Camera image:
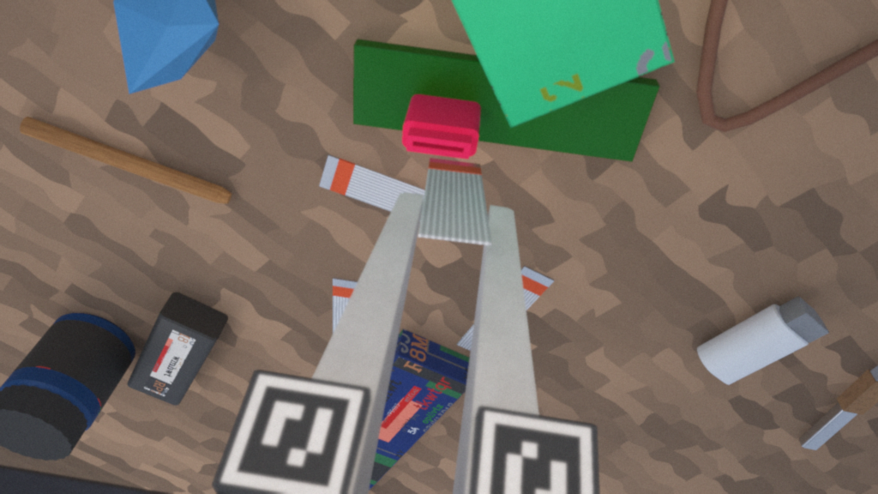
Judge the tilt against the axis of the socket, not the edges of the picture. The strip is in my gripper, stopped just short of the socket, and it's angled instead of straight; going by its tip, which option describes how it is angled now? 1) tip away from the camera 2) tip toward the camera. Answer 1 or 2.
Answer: 1
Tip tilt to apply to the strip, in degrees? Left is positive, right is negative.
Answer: -2°
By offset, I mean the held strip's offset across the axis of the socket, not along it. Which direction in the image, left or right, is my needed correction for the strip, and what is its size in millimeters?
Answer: Left, 5 mm
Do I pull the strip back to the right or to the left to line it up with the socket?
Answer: left
